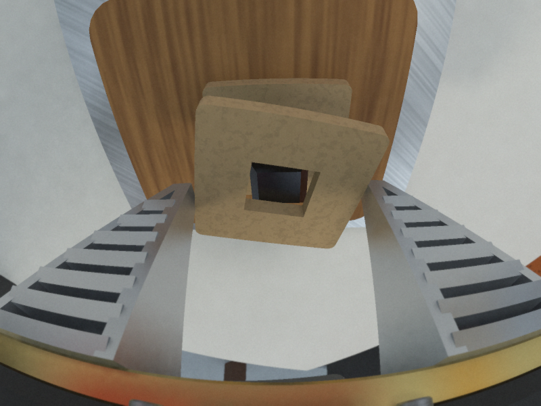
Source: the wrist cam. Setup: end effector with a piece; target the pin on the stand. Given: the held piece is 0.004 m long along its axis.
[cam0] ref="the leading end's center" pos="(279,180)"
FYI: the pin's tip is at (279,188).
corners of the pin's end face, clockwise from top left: (256,172), (301,171), (299,202), (259,203)
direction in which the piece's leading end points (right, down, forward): [0.01, -0.72, 0.69]
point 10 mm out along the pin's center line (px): (279,217)
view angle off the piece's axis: 42 degrees
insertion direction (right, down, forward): [0.01, -0.72, 0.69]

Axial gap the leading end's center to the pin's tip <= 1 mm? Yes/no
yes
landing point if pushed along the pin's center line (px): (279,179)
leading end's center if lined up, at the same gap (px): (279,188)

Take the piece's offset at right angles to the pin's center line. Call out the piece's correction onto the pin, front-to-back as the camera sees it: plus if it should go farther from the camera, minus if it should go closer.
+3 mm

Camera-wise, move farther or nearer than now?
Farther

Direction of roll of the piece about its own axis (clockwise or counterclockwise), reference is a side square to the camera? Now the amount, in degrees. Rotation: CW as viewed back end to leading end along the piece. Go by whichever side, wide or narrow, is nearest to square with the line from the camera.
12 degrees clockwise

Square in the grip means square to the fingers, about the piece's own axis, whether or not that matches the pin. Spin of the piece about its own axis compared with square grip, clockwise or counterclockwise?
clockwise

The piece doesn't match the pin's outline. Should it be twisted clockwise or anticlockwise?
anticlockwise
